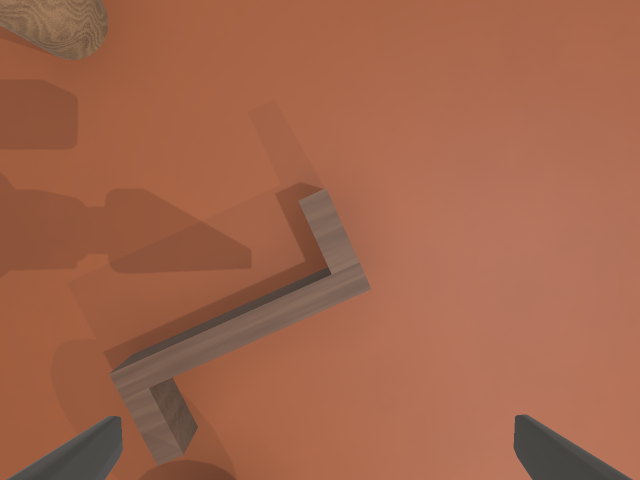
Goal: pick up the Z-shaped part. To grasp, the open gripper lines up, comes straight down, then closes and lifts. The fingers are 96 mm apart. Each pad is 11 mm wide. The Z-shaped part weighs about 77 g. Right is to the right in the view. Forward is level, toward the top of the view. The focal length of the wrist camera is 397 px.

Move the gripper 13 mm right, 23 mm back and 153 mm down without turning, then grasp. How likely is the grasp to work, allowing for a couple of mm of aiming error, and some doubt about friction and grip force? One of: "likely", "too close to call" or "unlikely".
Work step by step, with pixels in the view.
Open fingertips: (263, 325) and (415, 325)
Their height above the table: 9 mm
Way in: a finger hits the Z-shaped part at (258, 329).
Answer: unlikely

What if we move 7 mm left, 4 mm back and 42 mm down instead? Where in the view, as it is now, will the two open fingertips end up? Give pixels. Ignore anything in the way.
(160, 374) and (434, 373)

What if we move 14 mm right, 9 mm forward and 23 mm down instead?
(205, 361) and (524, 360)
